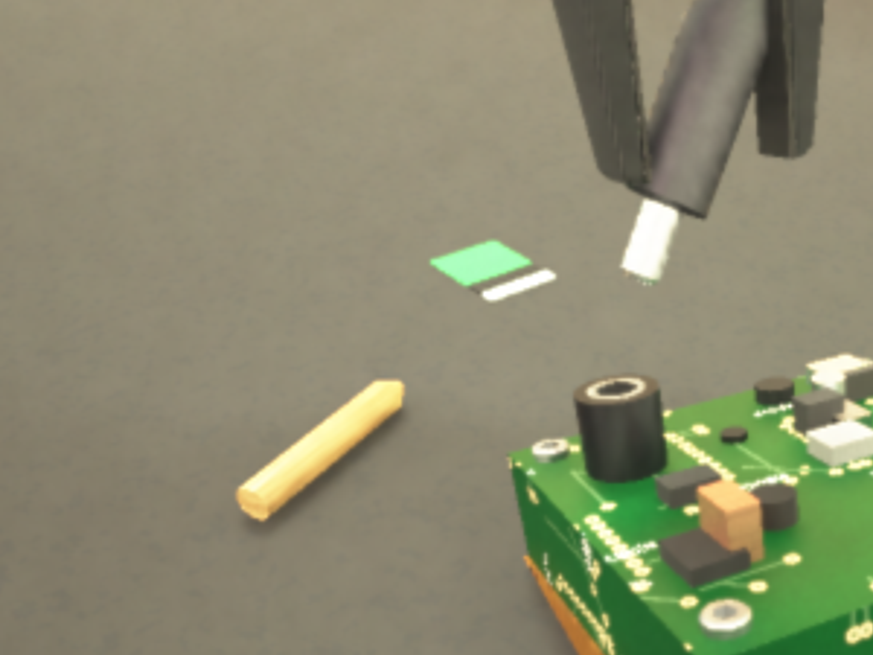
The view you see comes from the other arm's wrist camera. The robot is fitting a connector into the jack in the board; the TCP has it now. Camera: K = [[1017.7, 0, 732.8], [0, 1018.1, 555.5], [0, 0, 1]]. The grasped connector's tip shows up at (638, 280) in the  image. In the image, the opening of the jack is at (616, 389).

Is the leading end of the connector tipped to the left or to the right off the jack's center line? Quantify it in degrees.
Left, 27.7°
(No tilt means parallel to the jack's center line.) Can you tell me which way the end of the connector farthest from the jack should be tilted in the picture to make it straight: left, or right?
Left
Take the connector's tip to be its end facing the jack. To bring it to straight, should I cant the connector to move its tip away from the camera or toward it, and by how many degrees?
Tip away from the camera, 14.3°
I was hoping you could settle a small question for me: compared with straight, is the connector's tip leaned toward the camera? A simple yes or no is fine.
Yes
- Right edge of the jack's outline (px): (637, 386)
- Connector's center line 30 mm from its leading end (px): (715, 62)
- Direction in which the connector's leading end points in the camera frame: [-0.36, 0.91, 0.19]
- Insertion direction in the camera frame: [0.08, 0.87, 0.48]
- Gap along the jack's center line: 15 mm
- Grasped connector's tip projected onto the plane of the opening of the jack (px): (650, 381)
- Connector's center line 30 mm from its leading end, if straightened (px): (607, 37)
